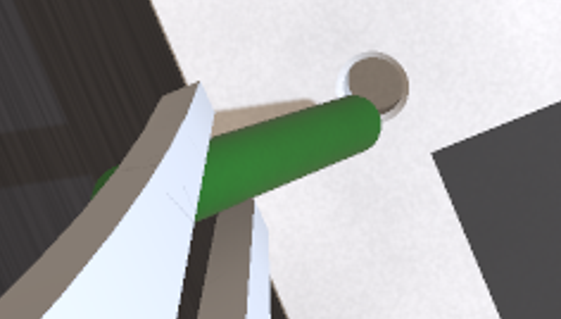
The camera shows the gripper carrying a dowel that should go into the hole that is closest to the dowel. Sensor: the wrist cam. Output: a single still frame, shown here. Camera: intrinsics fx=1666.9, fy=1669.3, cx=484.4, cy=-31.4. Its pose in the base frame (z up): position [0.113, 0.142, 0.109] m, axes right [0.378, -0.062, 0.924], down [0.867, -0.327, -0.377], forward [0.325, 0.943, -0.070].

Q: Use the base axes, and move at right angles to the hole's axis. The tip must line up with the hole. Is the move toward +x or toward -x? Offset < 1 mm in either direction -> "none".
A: -x
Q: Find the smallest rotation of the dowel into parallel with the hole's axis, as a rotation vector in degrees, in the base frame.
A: [-9, 2, 9]
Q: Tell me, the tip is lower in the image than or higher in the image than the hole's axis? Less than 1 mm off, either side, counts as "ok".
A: lower
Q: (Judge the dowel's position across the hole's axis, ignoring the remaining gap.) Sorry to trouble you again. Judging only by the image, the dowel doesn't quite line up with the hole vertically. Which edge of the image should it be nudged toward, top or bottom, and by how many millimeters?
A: Top, 3.5 mm
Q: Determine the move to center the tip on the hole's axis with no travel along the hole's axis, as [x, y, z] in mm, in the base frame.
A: [-2.5, 0.6, 3.0]
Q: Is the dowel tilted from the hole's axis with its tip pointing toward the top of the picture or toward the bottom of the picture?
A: down
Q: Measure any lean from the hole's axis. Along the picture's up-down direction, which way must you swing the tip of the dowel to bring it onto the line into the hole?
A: Upward
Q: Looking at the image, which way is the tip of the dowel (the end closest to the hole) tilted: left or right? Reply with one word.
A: right
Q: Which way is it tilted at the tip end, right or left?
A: right
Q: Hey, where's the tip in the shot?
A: (353, 124)
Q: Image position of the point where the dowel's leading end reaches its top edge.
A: (353, 94)
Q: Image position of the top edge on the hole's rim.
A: (372, 58)
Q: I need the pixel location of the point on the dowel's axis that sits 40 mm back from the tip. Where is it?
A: (233, 167)
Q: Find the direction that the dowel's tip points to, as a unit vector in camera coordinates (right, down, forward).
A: [0.24, -0.03, 0.97]
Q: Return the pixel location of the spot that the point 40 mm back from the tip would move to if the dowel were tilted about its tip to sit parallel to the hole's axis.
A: (310, 197)
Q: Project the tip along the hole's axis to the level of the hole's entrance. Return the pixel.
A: (359, 113)
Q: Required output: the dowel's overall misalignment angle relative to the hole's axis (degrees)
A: 13°
